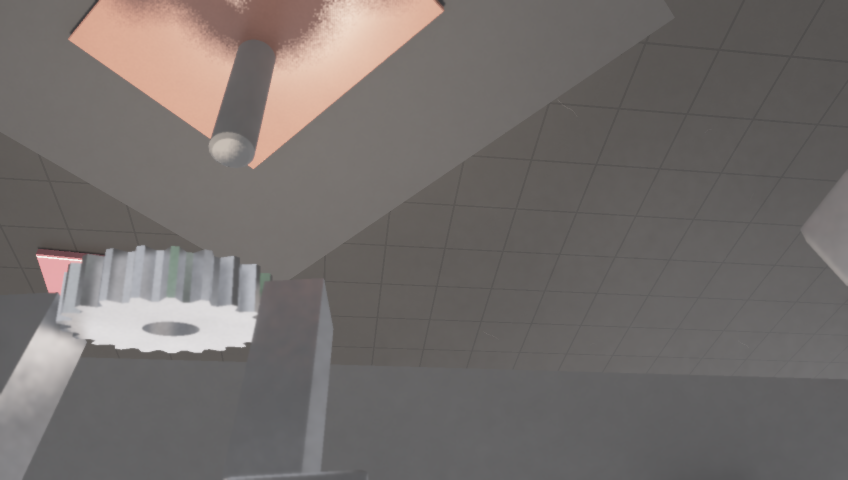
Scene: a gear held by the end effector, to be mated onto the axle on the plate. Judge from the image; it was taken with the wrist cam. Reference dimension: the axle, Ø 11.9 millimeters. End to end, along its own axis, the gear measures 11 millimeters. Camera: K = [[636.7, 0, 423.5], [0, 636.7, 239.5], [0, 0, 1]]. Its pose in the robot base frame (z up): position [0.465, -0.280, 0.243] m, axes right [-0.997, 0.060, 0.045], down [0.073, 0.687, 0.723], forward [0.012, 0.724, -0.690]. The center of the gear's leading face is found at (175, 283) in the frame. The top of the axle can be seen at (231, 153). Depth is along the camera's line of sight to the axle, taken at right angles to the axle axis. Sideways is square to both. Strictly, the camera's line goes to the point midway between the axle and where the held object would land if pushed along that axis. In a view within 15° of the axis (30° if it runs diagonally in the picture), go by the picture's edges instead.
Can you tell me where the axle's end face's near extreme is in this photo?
(235, 139)

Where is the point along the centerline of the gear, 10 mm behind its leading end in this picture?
(171, 325)

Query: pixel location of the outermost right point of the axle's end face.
(249, 158)

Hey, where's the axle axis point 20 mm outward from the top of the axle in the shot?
(217, 205)

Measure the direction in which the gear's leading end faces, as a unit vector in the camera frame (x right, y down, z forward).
[-0.07, -0.92, 0.39]

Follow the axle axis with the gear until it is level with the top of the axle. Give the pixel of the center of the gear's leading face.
(205, 180)

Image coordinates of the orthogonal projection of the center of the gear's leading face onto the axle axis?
(204, 255)

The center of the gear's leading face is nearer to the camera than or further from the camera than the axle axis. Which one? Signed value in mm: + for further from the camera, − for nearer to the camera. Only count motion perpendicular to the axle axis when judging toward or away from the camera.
+12

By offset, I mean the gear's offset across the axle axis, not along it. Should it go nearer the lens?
Yes

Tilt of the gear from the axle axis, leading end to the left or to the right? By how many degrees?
left, 10 degrees

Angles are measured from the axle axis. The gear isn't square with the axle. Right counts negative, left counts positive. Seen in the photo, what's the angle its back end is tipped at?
-10°

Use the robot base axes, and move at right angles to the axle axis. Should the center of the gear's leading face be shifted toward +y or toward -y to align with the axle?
-y

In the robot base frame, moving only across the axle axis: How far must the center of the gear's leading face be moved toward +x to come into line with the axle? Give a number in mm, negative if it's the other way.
-9

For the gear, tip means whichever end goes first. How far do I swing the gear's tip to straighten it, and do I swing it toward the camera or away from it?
18°, away from the camera

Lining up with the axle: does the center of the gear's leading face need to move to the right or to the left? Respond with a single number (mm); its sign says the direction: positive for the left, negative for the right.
-4

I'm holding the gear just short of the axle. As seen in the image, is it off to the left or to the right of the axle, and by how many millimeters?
To the left, 4 mm

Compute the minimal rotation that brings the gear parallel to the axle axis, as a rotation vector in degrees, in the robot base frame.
[21, 0, 0]

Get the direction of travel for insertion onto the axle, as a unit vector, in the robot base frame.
[0.00, 0.00, -1.00]

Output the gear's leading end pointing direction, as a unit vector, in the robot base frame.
[0.00, -0.35, -0.94]
